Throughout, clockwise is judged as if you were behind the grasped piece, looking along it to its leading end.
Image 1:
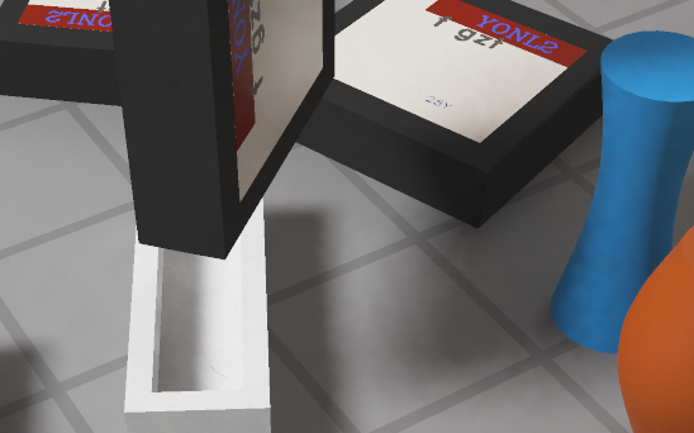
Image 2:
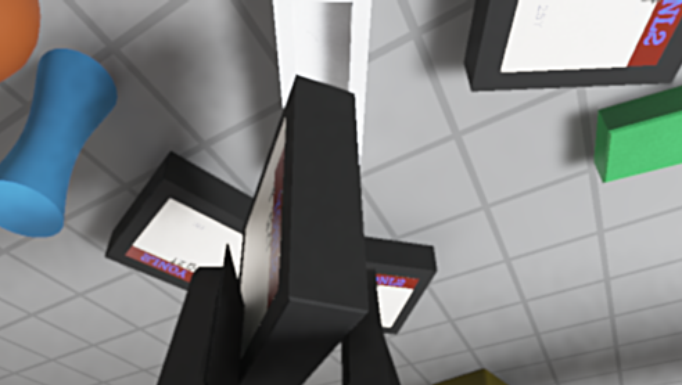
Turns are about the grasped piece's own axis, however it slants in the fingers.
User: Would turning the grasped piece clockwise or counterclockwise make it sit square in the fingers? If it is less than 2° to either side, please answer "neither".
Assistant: Counterclockwise

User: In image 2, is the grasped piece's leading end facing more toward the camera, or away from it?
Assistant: Away

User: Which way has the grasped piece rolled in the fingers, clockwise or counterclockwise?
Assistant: Clockwise
